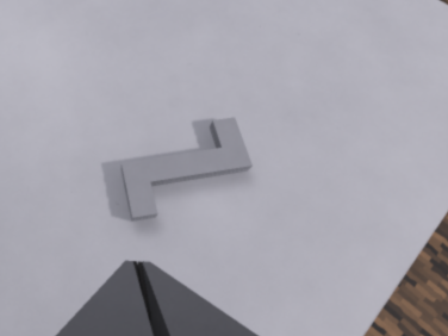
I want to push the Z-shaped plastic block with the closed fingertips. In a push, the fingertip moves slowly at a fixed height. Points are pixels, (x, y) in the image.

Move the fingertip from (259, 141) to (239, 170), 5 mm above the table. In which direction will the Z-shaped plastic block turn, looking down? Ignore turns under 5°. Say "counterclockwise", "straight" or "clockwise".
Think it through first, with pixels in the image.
In the image, it goes mostly down.
The center of mass is at (185, 167).
The push's line passes right of the center of mass.
Pushing down, right of the center of mass, turns it clockwise.
Answer: clockwise
